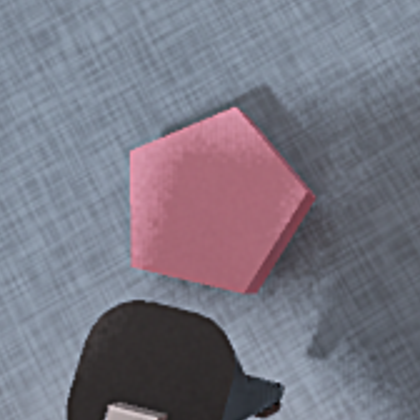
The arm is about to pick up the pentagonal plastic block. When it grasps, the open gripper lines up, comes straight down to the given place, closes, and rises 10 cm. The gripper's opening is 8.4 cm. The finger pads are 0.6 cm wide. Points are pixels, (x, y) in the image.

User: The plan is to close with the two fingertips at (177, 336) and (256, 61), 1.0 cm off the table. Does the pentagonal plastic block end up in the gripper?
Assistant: Yes.
